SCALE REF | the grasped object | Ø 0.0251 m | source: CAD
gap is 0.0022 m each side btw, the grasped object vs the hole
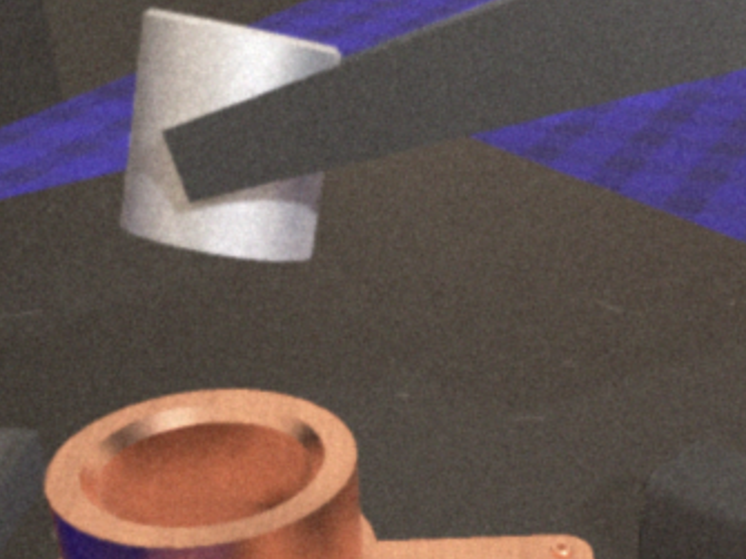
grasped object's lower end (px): (217, 240)
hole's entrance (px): (204, 461)
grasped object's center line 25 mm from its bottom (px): (242, 51)
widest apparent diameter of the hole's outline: 217 px
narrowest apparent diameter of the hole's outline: 106 px
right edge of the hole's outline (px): (310, 448)
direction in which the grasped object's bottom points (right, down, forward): [-0.20, 0.95, 0.25]
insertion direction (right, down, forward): [-0.02, 0.85, 0.53]
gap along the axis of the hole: 29.0 mm
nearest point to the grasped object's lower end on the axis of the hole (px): (176, 269)
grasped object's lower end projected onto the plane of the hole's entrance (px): (241, 425)

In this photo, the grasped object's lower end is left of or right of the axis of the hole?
right

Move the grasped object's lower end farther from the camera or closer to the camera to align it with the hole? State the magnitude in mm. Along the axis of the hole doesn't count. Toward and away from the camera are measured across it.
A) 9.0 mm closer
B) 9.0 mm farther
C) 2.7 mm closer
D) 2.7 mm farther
A

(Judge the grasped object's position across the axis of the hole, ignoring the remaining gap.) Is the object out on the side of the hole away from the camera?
Yes

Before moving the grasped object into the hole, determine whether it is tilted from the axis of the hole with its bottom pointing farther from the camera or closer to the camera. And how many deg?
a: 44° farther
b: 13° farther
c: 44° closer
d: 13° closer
d

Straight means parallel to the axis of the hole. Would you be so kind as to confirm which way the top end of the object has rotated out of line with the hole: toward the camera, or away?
Away
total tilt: 20°
